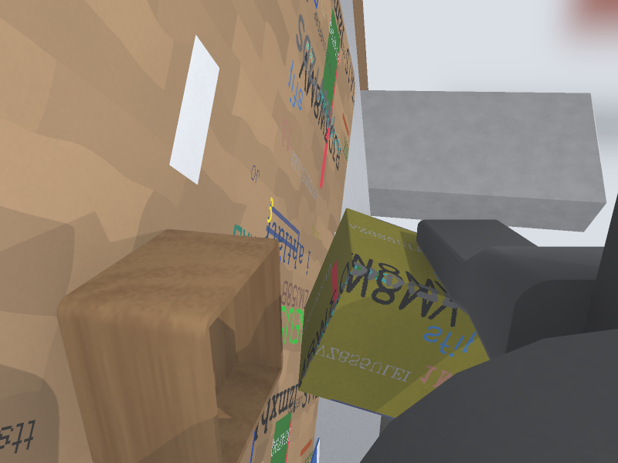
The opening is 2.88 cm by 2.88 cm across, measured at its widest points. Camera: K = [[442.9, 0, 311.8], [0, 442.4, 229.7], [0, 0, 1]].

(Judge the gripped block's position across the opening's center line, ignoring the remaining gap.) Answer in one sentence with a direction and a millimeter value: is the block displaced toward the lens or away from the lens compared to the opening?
It is displaced 12.3 mm away from the lens.
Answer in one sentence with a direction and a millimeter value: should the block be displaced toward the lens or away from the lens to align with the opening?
It should be displaced 12.3 mm toward the lens.
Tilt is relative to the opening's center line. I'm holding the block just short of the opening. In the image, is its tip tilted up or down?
Up
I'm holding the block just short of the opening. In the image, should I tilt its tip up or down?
Down
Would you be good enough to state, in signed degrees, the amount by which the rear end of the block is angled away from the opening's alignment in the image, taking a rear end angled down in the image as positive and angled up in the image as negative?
+10°
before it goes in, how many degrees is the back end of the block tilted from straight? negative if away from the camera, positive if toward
-22°
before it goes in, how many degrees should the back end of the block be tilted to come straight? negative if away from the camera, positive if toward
+22°
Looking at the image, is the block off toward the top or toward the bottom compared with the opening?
It's off toward the top of the image.
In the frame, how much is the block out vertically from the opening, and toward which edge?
12.8 mm, toward the top edge
